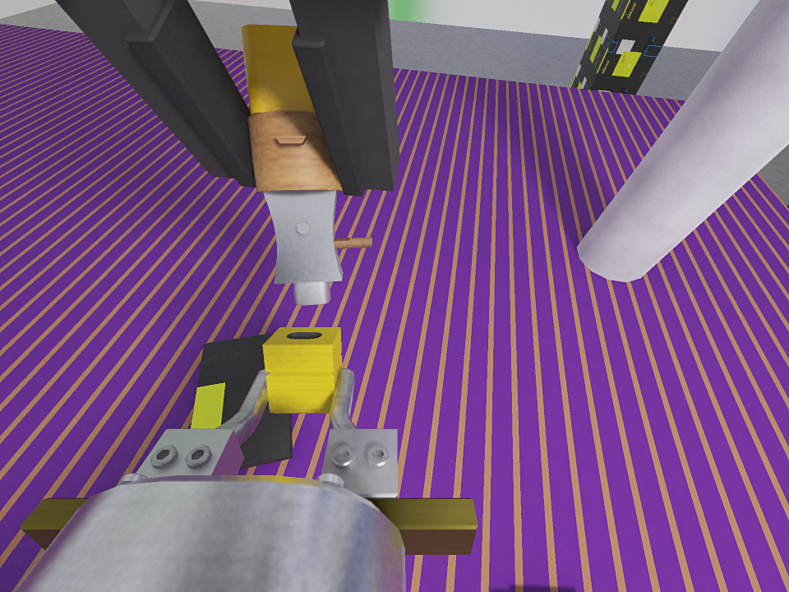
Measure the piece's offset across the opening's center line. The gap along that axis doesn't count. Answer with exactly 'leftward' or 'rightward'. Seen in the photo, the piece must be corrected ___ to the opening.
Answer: leftward

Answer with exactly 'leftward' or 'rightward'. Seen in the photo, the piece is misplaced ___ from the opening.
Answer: rightward

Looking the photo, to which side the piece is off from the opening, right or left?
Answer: Right
